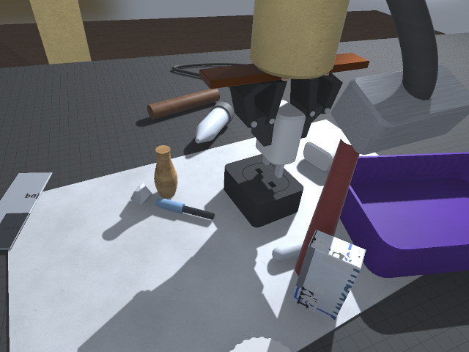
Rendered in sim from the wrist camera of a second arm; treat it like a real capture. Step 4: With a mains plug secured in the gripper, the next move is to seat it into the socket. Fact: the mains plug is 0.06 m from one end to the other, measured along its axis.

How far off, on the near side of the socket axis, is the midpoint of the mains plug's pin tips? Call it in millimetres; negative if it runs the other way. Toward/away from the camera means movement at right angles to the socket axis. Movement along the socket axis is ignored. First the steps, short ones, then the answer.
Tip at [271, 169], socket at [265, 177]
Gap along the axis ≈ 8.6 mm
Pushed straight in, it lands at [270, 177]
Its miss has a component of 1.2 px to the far side
Scale that way ≈ 0.67 px/mm
Offset = 1.2 / 0.67 = 1.8 mm
Final answer: -1.8

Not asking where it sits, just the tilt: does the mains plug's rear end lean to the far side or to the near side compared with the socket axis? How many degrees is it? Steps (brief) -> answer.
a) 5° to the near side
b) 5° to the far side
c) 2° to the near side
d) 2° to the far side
Tip at [271, 169]
50 mm back along its center line: [281, 119]
If it were straight, that would be at [279, 121]
The difference has a component of 2.7 px to the far side
At about 0.59 px/mm, that's 2.7 / 0.59 = 4.6 mm
Its rear end leans asin(4.6 / 50) = 5° that way, so its tip points to the near side
Final answer: b

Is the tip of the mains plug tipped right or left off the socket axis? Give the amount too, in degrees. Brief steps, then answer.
Tip at [271, 169]
50 mm back along its center line: [281, 119]
If it were straight, that would be at [279, 121]
The difference has a component of 1.7 px right
At about 1.23 px/mm, that's 1.7 / 1.23 = 1.4 mm
Its rear end leans asin(1.4 / 50) = 2° that way, so its tip points left
Final answer: Left, 2°

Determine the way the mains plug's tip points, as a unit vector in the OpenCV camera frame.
[-0.10, 0.83, 0.56]

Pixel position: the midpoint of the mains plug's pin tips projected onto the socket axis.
[266, 170]

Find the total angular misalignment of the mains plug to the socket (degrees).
6°
